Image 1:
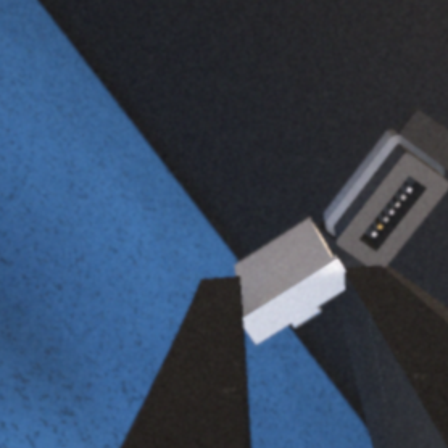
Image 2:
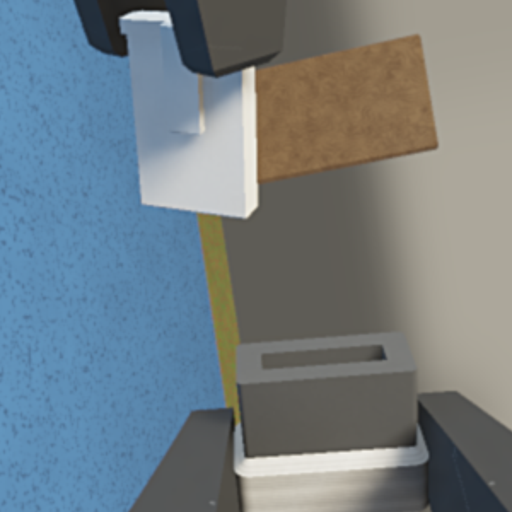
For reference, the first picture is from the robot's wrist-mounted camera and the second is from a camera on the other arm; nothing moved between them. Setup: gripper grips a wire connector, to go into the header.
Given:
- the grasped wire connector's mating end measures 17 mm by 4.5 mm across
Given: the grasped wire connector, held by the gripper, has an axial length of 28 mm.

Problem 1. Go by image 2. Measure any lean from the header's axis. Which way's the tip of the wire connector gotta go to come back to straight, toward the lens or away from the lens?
Toward
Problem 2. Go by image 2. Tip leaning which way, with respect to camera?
Away from the camera.
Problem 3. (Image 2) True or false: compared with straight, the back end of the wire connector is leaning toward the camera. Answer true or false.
true
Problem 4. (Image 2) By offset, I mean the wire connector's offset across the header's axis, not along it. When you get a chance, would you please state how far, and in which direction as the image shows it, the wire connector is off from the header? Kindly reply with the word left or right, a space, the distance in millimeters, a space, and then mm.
left 16 mm
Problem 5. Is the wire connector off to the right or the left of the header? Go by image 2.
It's off to the left.
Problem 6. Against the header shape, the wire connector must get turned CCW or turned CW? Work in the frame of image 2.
CCW
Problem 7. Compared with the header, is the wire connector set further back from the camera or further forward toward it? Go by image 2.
Further back
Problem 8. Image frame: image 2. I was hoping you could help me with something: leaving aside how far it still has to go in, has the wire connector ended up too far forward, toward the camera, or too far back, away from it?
back
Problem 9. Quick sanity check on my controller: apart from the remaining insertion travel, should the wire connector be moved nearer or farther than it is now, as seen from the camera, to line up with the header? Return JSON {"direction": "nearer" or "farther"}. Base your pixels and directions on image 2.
{"direction": "nearer"}
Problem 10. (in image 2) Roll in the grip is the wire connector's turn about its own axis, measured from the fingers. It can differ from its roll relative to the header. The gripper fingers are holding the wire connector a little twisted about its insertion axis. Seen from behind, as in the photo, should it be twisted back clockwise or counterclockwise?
Clockwise
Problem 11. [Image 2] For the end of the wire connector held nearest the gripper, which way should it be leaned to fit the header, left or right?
left
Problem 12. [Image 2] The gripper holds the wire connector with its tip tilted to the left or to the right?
The tip is tilted to the left.
